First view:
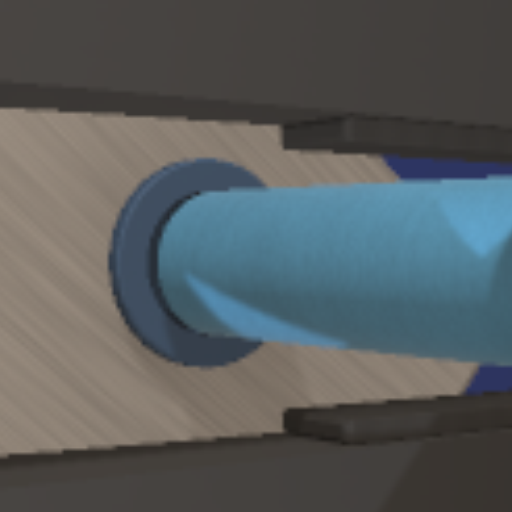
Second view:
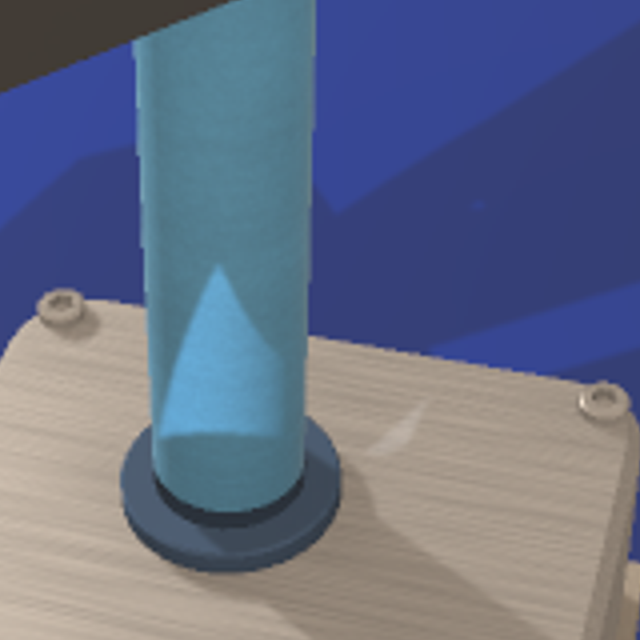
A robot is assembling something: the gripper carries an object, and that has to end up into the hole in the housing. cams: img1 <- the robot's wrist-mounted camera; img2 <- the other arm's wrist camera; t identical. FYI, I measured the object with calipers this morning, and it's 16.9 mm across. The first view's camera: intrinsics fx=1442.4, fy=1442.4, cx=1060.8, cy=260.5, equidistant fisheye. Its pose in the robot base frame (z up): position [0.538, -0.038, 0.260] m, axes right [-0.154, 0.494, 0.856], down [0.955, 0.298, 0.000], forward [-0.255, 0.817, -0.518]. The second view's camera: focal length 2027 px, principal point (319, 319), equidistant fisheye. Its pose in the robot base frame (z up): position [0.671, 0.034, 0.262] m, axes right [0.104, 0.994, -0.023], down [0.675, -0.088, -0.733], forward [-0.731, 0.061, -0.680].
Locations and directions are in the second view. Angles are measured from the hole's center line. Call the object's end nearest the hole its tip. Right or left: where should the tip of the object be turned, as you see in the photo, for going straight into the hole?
right
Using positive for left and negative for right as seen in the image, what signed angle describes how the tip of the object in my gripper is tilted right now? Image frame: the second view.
3°
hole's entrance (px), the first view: (210, 263)
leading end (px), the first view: (218, 262)
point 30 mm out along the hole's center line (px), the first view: (328, 263)
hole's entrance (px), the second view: (230, 471)
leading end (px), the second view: (228, 455)
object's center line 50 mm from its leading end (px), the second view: (225, 92)
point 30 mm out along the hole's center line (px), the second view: (214, 272)
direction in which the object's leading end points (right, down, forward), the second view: [-0.02, 0.74, 0.68]
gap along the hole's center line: 2.6 mm
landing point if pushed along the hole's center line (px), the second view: (230, 471)
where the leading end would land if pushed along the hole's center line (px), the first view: (210, 262)
